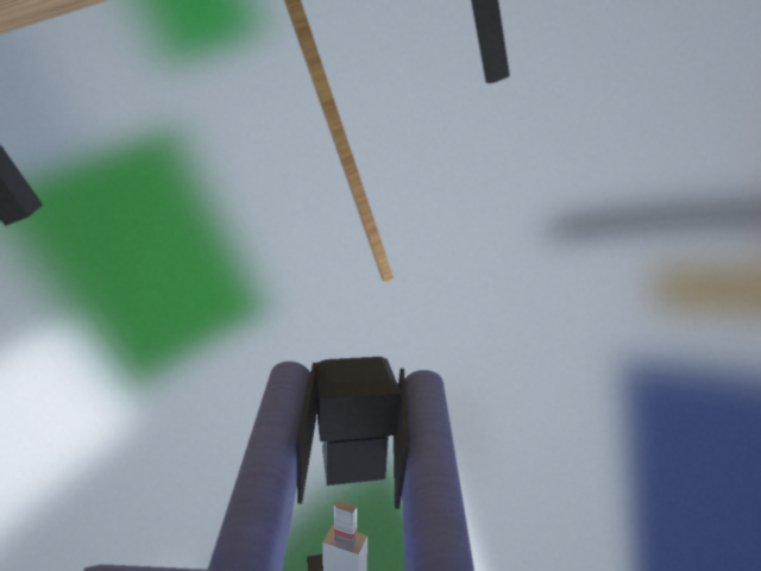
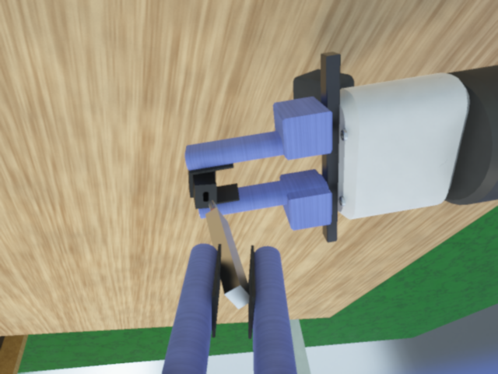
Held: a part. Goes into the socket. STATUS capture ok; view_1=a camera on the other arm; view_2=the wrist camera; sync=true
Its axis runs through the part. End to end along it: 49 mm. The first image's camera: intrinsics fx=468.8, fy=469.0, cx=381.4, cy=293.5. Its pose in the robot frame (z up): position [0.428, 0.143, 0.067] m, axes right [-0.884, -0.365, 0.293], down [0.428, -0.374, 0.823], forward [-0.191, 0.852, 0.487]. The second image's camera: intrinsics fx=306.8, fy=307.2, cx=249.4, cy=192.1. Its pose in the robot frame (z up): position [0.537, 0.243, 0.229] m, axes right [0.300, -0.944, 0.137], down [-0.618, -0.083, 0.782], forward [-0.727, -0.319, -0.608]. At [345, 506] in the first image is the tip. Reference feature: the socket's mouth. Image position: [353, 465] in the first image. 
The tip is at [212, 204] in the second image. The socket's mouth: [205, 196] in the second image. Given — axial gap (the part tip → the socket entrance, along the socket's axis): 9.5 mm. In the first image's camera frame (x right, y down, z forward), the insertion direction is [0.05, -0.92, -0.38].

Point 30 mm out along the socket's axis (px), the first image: [349, 564]
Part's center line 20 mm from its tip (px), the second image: [221, 234]
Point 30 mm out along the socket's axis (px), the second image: [215, 238]
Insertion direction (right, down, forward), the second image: [-0.24, -0.50, 0.83]
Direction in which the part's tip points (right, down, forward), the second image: [-0.26, -0.52, 0.82]
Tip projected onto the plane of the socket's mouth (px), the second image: [209, 193]
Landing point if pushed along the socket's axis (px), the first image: [346, 472]
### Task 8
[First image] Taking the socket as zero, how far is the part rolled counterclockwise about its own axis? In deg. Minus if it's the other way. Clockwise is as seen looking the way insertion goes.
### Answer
31.3
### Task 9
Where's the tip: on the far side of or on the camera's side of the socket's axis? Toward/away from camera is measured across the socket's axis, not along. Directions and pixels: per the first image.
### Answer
Camera's side
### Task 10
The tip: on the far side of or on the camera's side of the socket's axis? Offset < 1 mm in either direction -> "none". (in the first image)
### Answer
Camera's side
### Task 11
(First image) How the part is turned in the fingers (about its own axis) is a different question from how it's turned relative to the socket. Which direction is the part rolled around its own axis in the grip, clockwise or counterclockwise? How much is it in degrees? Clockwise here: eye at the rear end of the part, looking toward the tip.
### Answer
30.9° counterclockwise
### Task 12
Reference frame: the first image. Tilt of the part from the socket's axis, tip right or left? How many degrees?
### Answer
1.4° left
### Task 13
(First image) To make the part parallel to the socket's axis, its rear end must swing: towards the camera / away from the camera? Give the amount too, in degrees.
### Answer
0.9° away
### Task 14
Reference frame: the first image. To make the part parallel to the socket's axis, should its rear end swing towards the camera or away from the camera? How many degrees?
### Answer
0.9° away
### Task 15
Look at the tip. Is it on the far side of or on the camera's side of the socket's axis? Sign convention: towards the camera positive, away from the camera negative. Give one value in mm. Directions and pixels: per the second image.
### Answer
1.3
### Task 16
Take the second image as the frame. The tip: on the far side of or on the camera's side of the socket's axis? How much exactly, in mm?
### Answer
1.3 mm to the camera's side
